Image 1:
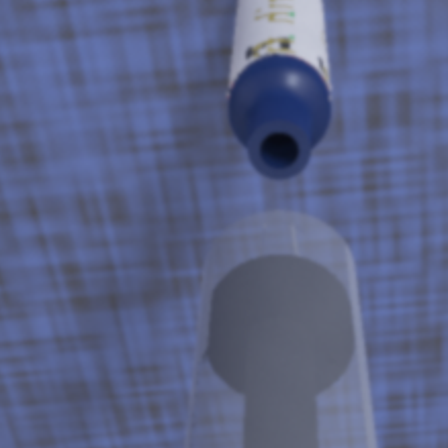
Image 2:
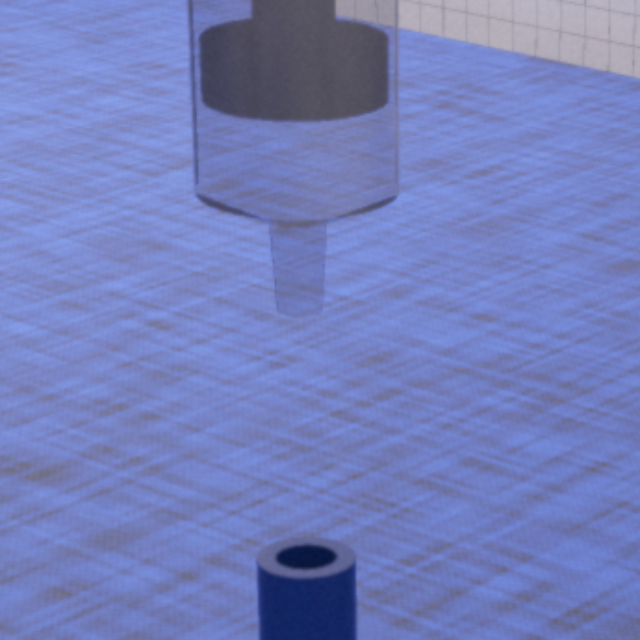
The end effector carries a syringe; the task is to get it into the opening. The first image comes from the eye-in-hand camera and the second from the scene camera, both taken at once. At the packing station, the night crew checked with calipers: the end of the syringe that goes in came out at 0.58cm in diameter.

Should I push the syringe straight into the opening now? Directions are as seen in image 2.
Yes. It's lined up and straight, so slide it straight in.
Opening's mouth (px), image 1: (279, 150)
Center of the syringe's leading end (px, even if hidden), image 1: (278, 232)
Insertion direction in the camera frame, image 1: [0.00, -0.63, 0.78]
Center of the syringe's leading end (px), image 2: (299, 309)
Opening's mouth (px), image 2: (306, 557)
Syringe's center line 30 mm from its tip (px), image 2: (293, 13)
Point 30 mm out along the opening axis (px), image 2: (299, 285)
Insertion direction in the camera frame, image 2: [-0.03, 0.91, 0.42]
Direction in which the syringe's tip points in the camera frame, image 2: [-0.03, 0.91, 0.42]
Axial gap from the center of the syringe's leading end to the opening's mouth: 27.4 mm
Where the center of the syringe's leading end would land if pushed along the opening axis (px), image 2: (306, 557)
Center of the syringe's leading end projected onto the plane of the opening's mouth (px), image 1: (279, 150)

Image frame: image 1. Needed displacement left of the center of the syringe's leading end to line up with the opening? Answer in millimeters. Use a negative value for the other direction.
0.0
